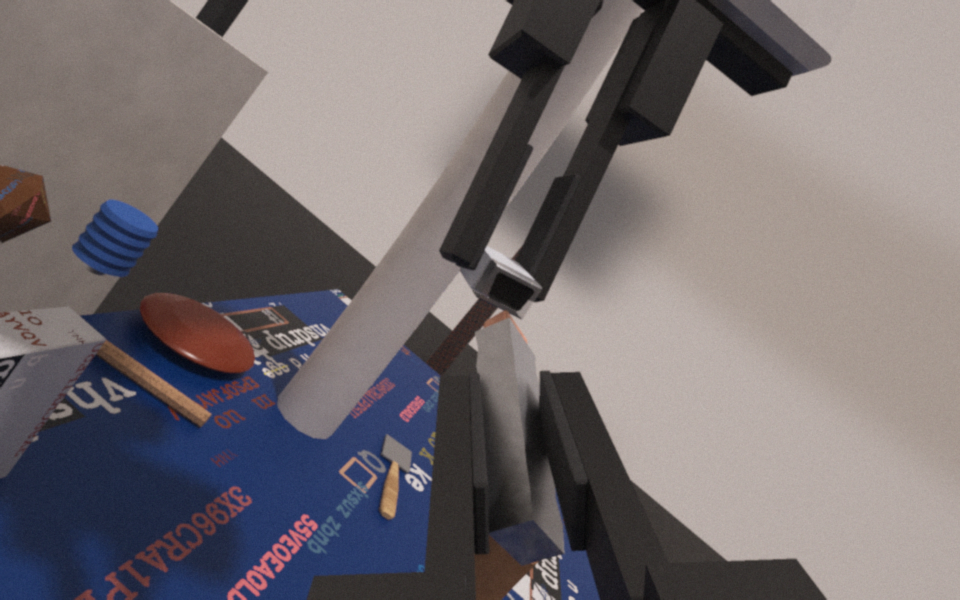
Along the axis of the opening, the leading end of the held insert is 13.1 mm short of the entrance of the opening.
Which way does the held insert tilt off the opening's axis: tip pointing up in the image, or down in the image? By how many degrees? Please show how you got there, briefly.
Tip at [504, 328]
50 mm back along its center line: [524, 522]
If it were straight, that would be at [585, 452]
The difference has a component of 76.4 px down in the image
At about 4.87 px/mm, that's 76.4 / 4.87 = 15.7 mm
Its rear end leans asin(15.7 / 50) = 18° that way, so its tip points up in the image
Final answer: Up, 18°
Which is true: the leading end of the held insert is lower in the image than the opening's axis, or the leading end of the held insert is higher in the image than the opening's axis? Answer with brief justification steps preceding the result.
Tip at [504, 328], opening at [510, 293]
Gap along the axis ≈ 13.1 mm
Pushed straight in, it lands at [491, 308]
Its miss has a component of 14.4 px down in the image
Scale that way ≈ 3.55 px/mm
Offset = 14.4 / 3.55 = 4.1 mm
Final answer: Lower
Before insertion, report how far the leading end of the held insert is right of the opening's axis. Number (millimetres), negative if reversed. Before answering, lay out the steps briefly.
Tip at [504, 328], opening at [510, 293]
Gap along the axis ≈ 13.1 mm
Pushed straight in, it lands at [491, 308]
Its miss has a component of 18.8 px left
Scale that way ≈ 3.69 px/mm
Offset = 18.8 / 3.69 = 5.1 mm
Final answer: -5.1
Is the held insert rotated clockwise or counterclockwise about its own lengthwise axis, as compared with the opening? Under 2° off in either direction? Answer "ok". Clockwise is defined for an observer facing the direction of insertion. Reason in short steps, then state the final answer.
Across its tip, its midline runs from [492, 333] to [516, 323]
Matched to the opening, that would run from [496, 337] to [511, 320]
So it's rolled about 29° clockwise
Final answer: Clockwise
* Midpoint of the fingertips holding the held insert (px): [509, 398]
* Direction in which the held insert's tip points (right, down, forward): [-0.03, -0.63, 0.78]
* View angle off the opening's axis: 26°
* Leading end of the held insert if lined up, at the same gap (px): [524, 311]
